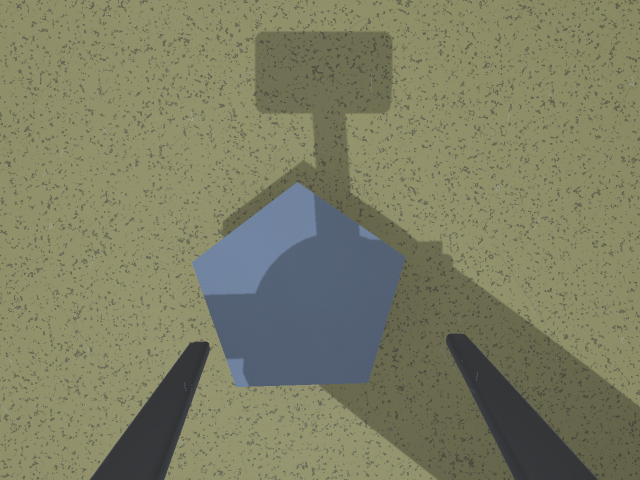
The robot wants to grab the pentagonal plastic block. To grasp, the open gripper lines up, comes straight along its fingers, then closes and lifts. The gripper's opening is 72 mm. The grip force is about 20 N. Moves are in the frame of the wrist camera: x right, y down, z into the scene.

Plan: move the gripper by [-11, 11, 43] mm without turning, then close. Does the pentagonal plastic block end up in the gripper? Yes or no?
Yes

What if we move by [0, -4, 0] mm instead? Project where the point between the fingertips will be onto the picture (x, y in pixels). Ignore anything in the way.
[327, 329]
